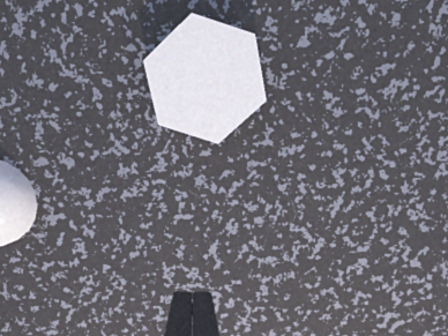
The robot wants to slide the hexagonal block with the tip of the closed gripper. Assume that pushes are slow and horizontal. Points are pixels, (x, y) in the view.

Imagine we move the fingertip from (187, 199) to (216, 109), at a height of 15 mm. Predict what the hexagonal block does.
It slides, and turns counterclockwise by about 20° (seen from above).
